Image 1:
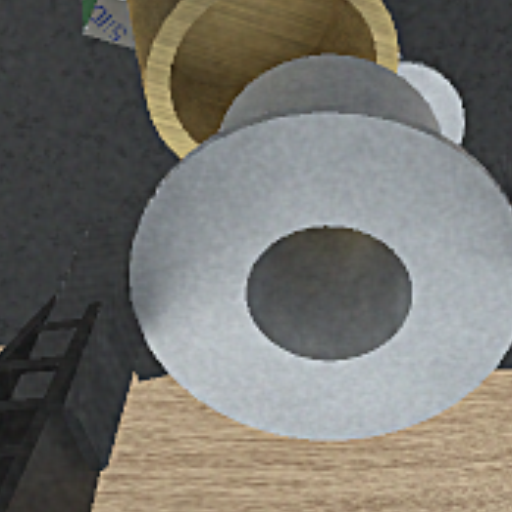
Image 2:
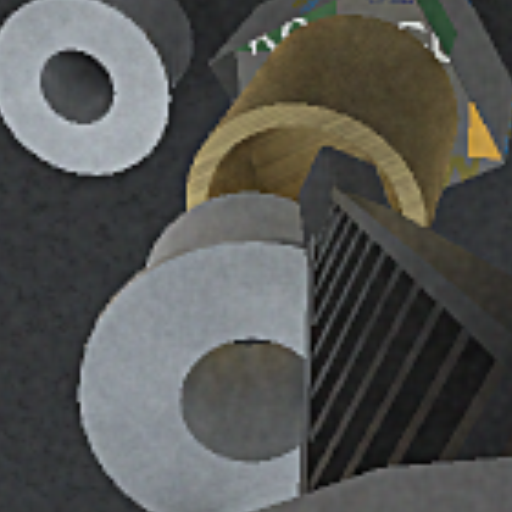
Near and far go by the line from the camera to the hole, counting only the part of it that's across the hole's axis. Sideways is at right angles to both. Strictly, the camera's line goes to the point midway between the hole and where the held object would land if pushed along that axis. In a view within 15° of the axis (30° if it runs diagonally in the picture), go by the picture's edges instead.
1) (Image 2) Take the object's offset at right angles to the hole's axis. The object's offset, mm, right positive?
-2 mm
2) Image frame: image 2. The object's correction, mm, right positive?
2 mm
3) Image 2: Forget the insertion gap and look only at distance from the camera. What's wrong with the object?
Too far from the camera.
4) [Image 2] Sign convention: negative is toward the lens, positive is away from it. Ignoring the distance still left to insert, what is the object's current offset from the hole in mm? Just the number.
2
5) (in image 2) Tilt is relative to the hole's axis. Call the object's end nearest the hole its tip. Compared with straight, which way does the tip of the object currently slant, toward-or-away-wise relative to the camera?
Away from the camera
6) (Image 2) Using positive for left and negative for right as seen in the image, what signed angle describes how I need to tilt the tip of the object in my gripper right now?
-12°
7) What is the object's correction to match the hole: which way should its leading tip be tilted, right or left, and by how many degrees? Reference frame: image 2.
Right, 12 degrees
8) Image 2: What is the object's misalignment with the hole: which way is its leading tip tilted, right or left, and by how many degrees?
Left, 12 degrees
